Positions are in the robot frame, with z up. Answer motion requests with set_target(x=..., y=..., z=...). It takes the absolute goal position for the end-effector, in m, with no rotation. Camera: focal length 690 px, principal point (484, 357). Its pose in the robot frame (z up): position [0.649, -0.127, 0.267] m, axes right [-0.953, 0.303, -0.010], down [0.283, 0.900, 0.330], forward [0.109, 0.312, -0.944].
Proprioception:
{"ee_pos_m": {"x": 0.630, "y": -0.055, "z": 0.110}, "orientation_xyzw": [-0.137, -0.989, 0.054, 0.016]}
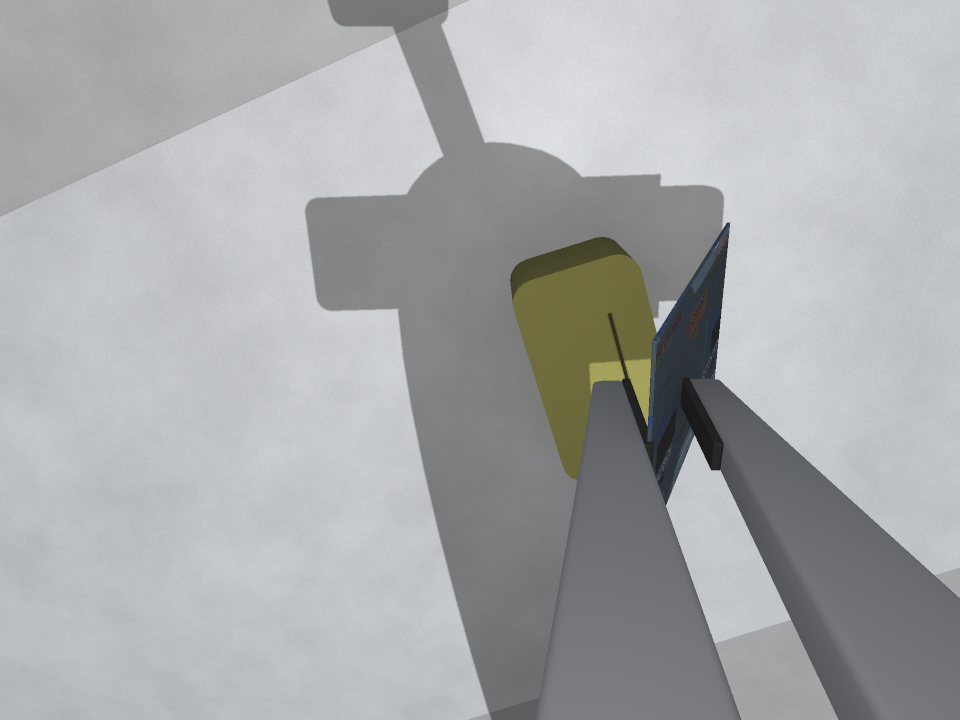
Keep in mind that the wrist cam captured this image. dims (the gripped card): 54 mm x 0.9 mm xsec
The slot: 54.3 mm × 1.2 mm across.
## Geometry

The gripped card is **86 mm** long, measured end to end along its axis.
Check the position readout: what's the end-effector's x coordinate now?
0.630
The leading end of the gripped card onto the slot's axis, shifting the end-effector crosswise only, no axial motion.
set_target(x=0.660, y=-0.028, z=0.110)
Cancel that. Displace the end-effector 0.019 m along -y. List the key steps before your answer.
Now at {"x": 0.630, "y": -0.055, "z": 0.110}
Move by {"x": 0.000, "y": -0.019, "z": 0.000}
x: 0.630 + 0.000 = 0.630
y: -0.055 - 0.019 = -0.074
z: 0.110 + 0.000 = 0.110
Answer: set_target(x=0.630, y=-0.074, z=0.110)
